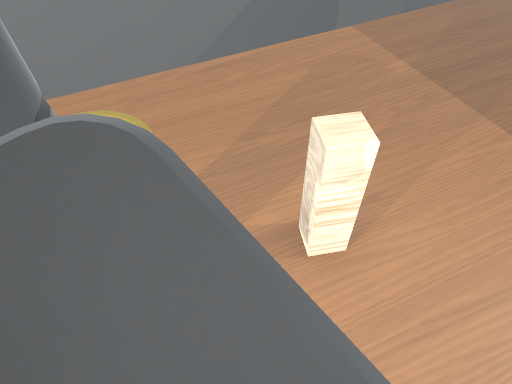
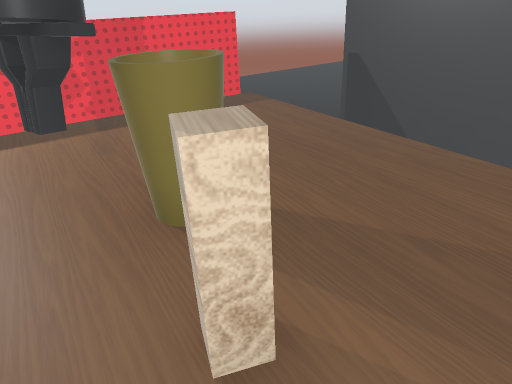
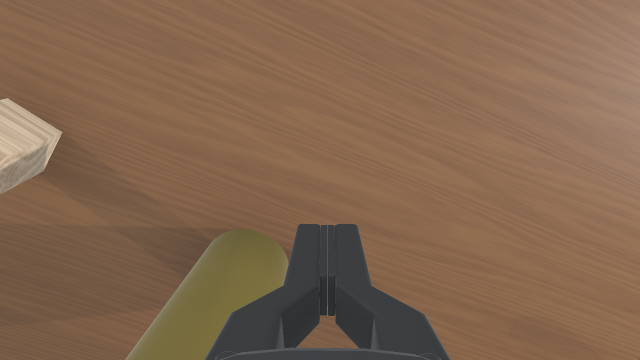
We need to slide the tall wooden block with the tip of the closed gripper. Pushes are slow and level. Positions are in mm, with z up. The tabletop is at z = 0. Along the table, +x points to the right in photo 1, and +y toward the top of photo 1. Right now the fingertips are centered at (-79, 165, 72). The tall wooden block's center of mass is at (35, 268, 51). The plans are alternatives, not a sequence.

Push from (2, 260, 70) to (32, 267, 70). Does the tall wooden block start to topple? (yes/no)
yes

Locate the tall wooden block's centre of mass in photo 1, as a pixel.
(331, 192)

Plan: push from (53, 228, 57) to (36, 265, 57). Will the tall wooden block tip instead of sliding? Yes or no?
Yes

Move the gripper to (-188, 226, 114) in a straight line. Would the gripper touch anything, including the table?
No

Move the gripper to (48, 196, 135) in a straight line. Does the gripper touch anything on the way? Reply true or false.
false
